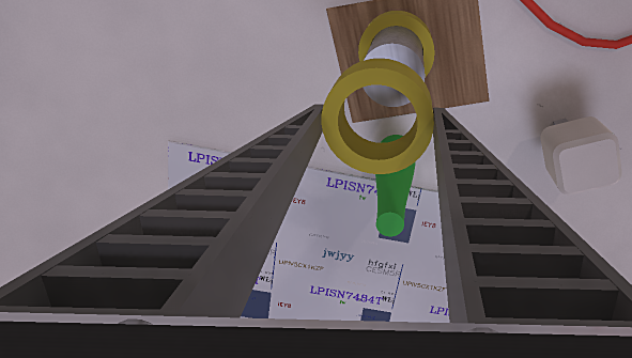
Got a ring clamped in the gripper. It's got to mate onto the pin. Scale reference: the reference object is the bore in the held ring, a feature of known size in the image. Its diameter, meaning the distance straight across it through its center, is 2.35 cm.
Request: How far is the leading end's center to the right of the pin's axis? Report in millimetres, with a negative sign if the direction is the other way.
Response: -1.8
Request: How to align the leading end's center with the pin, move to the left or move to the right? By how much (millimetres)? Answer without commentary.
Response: 1.8 mm right
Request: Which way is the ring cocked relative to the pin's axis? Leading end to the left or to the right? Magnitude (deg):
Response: 0°
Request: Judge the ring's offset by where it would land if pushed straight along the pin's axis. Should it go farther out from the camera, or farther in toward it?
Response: Farther in toward the camera, 6.7 mm.
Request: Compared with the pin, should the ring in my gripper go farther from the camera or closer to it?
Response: It should go closer to the camera.
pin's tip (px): [392, 76]
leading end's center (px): [380, 109]
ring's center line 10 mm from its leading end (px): [378, 119]
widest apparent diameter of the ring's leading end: 103 px
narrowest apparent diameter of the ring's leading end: 97 px
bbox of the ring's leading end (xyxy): [329, 57, 432, 156]
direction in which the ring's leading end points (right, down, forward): [0.00, -0.38, 0.92]
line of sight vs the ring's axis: 18°
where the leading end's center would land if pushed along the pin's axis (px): [384, 92]
